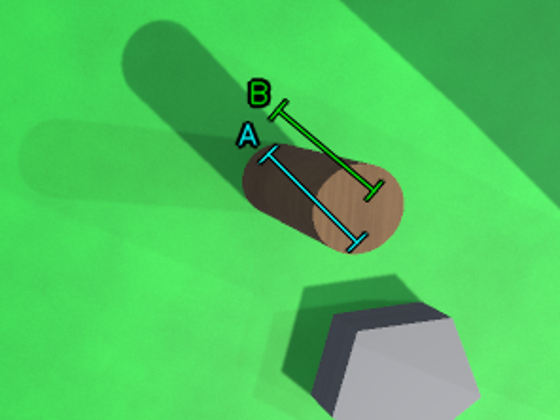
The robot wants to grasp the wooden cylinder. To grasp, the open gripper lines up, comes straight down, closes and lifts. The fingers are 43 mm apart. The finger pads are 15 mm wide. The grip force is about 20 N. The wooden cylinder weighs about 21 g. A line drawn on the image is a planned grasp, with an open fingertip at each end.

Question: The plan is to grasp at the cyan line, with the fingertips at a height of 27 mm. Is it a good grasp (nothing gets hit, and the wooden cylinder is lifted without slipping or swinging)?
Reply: Yes
